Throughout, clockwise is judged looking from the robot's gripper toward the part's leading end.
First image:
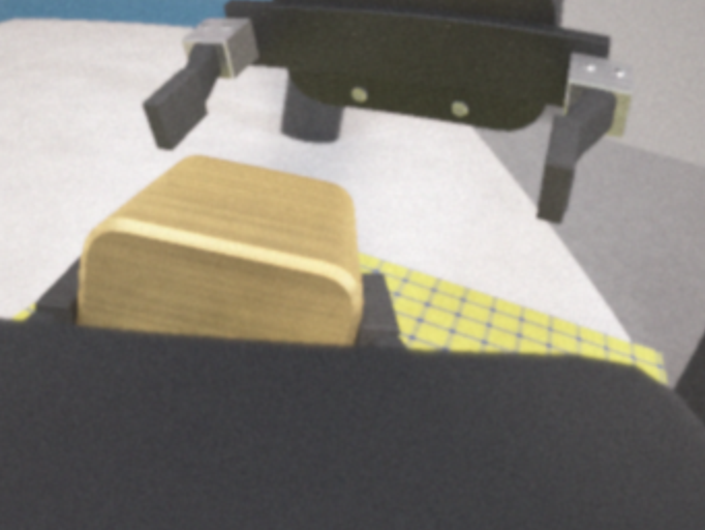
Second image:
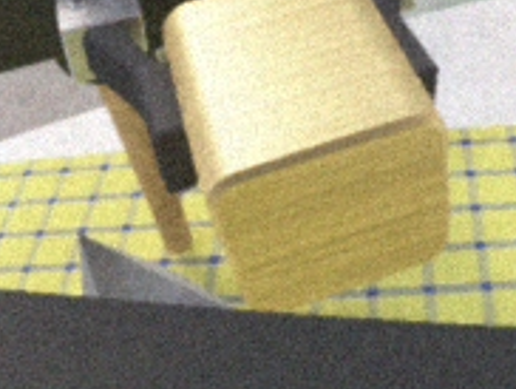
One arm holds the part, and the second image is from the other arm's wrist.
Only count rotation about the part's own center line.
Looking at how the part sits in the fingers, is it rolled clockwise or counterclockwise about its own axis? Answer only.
Clockwise
